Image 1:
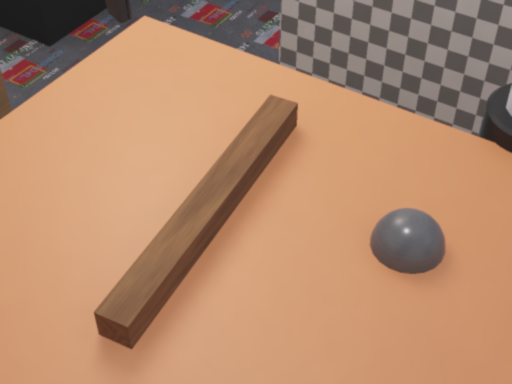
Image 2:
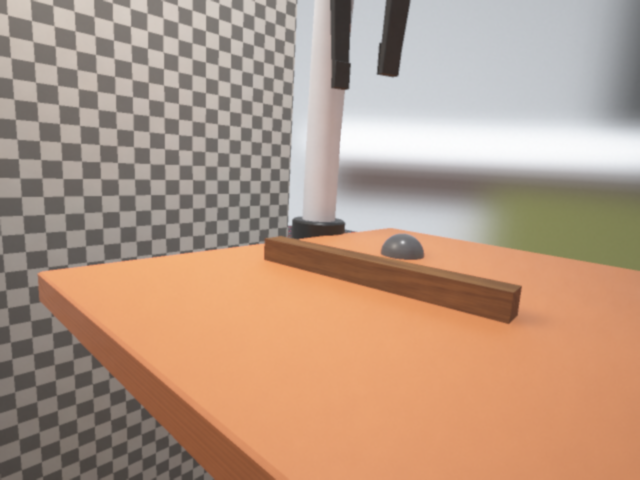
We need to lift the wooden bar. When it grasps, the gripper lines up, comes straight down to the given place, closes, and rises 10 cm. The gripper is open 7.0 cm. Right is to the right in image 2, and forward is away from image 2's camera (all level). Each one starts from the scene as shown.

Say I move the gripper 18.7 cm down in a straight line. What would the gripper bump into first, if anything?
The wooden bar

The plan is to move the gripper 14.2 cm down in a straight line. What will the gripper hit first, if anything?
Nothing

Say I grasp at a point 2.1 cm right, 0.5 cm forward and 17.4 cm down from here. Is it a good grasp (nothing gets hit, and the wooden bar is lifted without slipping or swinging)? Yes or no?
No

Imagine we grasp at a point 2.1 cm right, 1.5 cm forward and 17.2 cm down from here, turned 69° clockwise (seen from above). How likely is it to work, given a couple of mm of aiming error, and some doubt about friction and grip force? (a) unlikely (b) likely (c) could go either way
b

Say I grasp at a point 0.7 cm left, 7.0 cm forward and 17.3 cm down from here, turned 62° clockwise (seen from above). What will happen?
A finger hits the wooden bar on the way in.

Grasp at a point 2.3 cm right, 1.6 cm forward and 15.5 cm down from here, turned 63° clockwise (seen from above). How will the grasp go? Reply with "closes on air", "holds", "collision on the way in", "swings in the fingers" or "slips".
closes on air

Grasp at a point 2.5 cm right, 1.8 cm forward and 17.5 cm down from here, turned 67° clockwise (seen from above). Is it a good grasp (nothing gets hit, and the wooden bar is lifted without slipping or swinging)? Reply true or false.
true

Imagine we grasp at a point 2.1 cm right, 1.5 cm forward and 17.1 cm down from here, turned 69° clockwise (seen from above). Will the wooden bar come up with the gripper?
Yes

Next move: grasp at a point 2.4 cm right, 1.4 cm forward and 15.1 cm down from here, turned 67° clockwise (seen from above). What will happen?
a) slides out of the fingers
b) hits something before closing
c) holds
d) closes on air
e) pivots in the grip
d

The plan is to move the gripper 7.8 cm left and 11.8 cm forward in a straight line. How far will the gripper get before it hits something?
All the way
